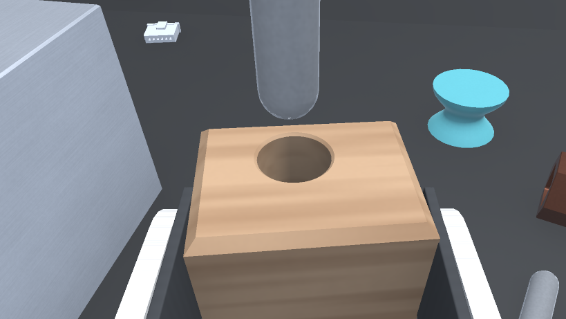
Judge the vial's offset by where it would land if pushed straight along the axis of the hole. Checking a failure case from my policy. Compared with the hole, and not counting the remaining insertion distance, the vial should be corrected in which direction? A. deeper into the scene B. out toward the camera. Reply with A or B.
A

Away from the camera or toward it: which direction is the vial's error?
Toward the camera.
